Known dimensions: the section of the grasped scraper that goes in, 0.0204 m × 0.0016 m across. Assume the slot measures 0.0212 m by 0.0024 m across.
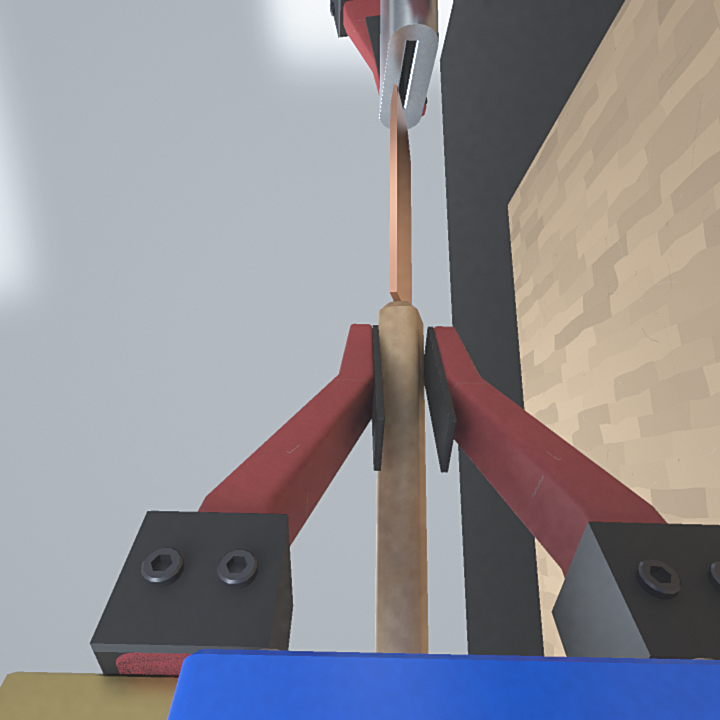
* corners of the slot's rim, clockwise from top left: [406, 41], [417, 41], [404, 107], [395, 107]
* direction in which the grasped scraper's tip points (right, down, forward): [0.02, -0.96, 0.29]

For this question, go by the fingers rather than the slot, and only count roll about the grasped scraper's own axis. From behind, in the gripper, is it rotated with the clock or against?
against

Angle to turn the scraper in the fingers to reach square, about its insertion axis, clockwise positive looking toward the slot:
+16°
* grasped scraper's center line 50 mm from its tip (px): [401, 291]
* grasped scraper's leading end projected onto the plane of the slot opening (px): [401, 93]

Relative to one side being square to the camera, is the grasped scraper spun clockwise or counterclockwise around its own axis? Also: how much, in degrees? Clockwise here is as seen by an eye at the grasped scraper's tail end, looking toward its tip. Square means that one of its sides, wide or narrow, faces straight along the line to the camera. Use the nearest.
counterclockwise, 10°
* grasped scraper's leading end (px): [401, 109]

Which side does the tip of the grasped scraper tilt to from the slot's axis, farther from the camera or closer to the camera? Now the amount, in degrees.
farther, 3°

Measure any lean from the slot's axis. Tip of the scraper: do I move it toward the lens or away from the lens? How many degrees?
Toward the lens, 3°
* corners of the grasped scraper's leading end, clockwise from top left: [393, 84], [396, 84], [407, 131], [405, 131]
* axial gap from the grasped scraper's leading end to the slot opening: 4.7 mm

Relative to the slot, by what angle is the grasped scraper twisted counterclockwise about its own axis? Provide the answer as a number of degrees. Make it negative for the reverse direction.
17

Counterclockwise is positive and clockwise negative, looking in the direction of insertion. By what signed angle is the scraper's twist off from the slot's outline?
+17°

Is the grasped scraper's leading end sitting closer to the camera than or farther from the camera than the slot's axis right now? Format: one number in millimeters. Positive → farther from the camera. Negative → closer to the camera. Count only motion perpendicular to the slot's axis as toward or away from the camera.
5.3

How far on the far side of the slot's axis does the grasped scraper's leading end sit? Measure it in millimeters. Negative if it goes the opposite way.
5.3
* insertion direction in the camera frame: [0.02, -0.97, 0.23]
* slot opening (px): [405, 77]
